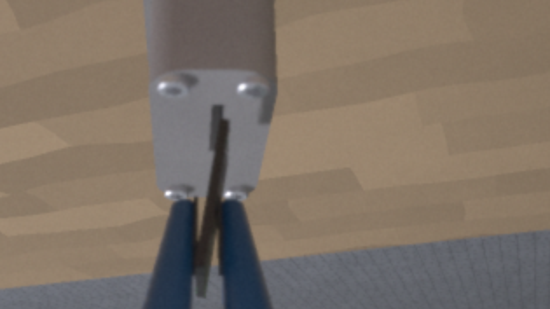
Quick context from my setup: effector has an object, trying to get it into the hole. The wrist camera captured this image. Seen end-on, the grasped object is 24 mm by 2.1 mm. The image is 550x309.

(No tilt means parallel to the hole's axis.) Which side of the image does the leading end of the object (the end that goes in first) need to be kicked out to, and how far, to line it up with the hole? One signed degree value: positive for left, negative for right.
9.2°
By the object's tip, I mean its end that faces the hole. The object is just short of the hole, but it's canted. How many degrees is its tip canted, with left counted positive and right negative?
-9.2°
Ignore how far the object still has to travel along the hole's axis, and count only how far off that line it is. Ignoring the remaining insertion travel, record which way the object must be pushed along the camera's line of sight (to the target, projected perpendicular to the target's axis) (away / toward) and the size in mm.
Away, 11 mm
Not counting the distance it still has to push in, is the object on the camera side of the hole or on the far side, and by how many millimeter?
On the camera side, 11 mm.
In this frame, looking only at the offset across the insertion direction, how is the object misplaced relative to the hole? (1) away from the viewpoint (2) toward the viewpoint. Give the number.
2
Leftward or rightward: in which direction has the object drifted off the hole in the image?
Rightward
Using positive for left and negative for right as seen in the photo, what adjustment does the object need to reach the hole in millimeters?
+2 mm
